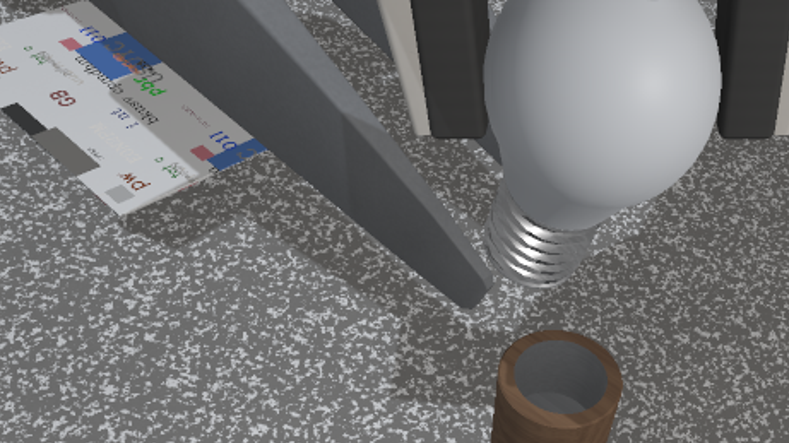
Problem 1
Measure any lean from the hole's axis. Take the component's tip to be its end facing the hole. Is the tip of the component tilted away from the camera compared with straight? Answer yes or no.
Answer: yes

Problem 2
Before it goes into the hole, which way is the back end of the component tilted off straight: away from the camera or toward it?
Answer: The back end is tilted 10° toward the camera.

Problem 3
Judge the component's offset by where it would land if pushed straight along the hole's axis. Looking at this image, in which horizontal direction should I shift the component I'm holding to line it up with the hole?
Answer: To the right.

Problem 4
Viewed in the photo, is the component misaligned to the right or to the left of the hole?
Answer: Left

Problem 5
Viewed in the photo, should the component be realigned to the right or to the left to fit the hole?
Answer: Right

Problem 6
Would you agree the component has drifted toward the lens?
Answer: No

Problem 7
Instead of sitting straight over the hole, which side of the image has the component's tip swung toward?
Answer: Left
